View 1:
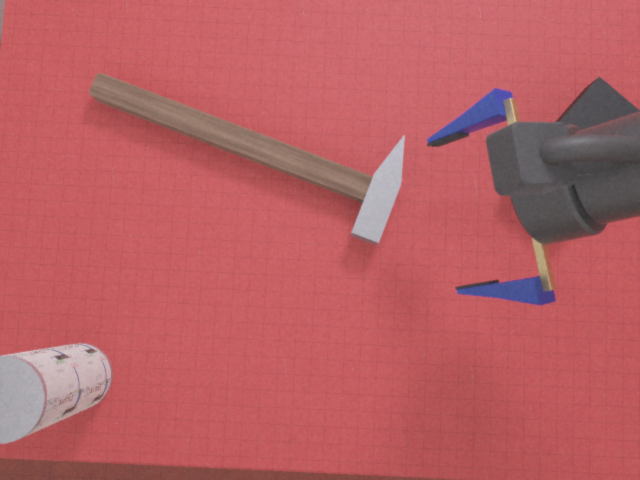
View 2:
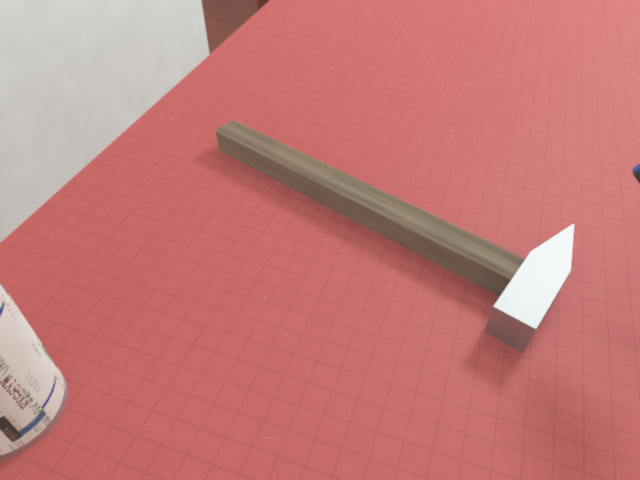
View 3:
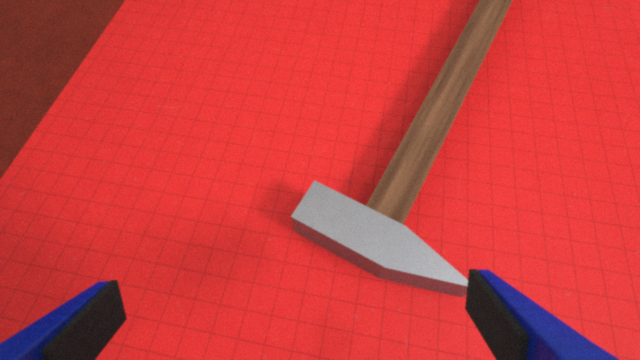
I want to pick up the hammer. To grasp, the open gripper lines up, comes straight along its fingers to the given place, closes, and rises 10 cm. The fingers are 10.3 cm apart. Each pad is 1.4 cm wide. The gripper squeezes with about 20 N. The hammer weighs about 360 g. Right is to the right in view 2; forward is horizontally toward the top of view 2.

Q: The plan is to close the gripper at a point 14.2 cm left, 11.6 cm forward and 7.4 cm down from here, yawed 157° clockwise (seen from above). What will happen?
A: A finger hits the hammer on the way in.
